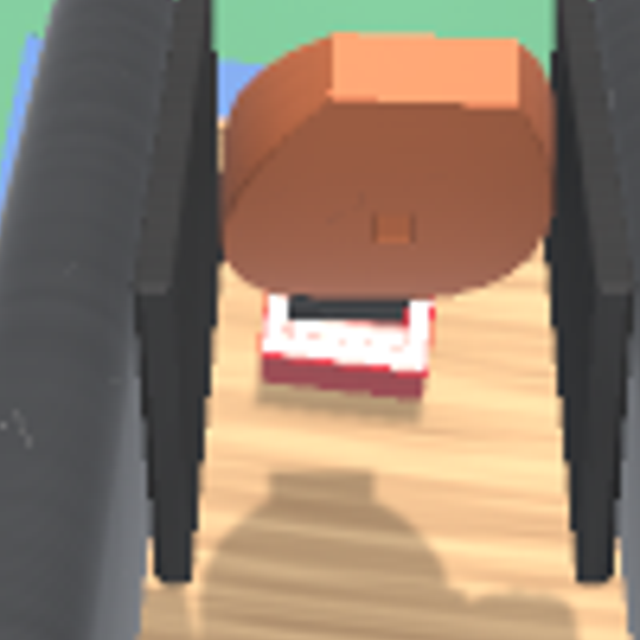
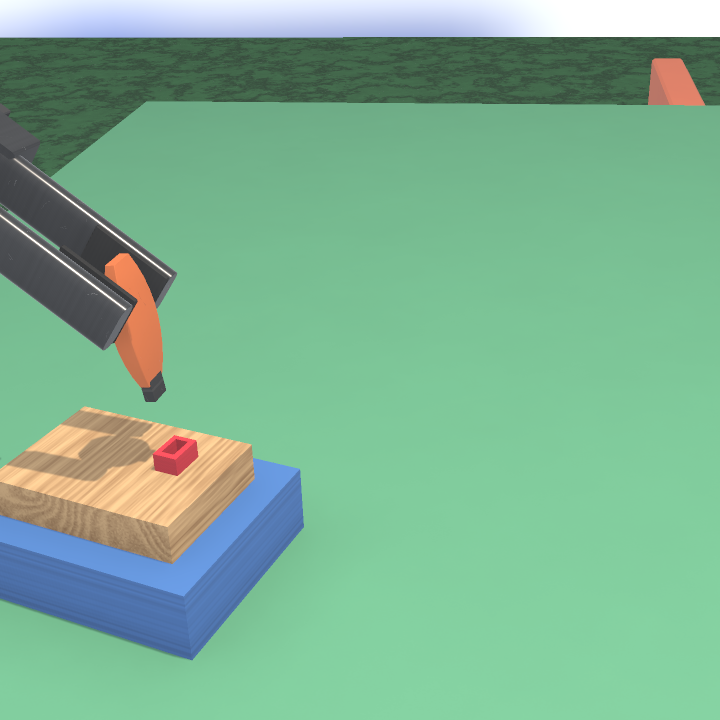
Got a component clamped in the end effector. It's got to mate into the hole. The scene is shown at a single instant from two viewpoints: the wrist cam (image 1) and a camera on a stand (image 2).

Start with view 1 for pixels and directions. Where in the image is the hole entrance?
(349, 309)

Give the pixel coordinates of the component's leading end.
(343, 294)

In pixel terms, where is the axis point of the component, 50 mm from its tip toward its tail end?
(409, 113)

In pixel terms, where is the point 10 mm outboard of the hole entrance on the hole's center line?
(352, 271)

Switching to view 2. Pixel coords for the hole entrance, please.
(174, 446)

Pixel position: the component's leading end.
(155, 396)

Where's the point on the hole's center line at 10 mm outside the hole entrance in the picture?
(171, 424)

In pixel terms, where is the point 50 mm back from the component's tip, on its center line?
(122, 280)

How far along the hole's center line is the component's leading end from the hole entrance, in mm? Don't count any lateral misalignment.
21.4 mm

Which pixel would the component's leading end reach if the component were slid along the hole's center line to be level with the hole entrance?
(162, 442)

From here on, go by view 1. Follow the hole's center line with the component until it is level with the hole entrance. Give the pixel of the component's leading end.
(337, 373)

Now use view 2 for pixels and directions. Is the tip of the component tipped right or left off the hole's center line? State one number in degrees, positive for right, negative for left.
7

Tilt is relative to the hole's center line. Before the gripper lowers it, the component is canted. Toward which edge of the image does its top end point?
Left

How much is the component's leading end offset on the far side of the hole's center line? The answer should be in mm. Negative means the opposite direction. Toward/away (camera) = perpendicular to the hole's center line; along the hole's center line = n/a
4.1

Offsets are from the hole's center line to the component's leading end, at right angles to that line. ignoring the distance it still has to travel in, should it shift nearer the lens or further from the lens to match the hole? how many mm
nearer the lens, 4.1 mm

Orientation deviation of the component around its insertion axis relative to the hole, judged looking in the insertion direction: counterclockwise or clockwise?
counterclockwise

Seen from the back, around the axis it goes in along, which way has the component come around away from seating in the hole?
Counterclockwise

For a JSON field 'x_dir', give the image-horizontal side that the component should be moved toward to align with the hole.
right
